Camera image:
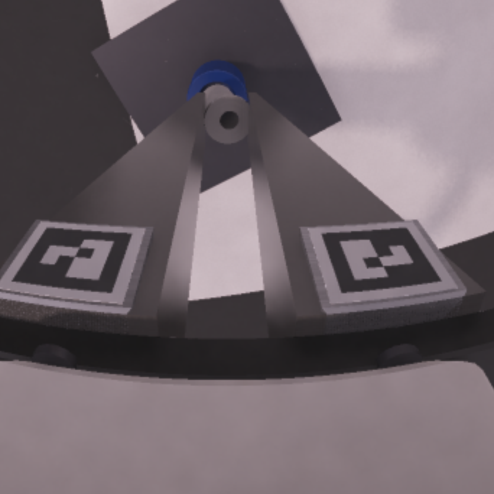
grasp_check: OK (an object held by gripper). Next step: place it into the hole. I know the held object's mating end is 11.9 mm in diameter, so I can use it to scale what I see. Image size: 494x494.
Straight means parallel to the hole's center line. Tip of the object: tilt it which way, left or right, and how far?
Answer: 10.6° to the right

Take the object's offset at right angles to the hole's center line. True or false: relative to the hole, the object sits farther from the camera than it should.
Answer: False

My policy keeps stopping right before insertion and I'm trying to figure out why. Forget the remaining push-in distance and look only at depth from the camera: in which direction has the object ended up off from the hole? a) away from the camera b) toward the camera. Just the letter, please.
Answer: b

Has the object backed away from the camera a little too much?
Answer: No
